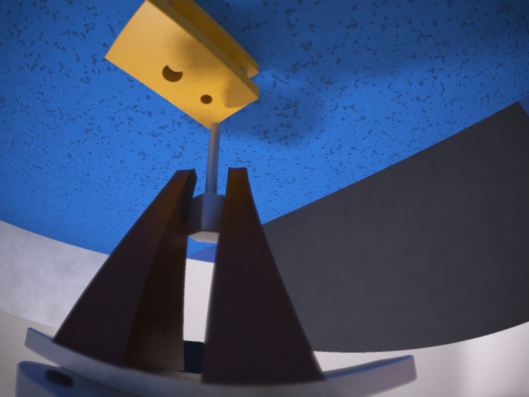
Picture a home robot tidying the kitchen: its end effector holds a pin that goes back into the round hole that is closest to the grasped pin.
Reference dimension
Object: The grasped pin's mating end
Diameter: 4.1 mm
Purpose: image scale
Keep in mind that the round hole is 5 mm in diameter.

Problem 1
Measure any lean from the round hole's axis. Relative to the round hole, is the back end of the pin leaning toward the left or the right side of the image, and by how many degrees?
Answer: Toward the right side, 2 degrees
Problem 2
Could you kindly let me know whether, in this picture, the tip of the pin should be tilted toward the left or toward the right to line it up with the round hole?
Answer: The tip should be tilted toward the right.
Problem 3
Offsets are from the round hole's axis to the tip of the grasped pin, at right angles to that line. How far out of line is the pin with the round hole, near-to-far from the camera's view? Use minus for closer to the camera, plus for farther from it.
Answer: +3 mm
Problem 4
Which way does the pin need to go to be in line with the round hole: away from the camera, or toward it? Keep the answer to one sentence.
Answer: It needs to go toward the camera.
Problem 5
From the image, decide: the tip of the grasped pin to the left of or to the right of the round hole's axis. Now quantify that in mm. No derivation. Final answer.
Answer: 6 mm right
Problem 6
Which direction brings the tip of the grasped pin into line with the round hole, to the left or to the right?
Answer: Left
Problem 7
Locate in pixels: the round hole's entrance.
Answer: (206, 99)
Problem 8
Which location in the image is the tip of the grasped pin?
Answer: (215, 125)
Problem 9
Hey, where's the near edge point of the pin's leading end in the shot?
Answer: (216, 122)
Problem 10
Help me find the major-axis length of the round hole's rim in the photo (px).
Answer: 12
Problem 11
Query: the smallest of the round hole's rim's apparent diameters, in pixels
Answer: 9
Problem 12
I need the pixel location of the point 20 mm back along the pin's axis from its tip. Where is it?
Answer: (212, 167)
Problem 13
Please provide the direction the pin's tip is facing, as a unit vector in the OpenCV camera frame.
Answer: [-0.06, -0.91, 0.42]
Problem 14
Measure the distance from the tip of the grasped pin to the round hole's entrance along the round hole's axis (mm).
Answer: 12
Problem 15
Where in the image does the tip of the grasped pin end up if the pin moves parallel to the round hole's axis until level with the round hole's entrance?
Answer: (218, 106)
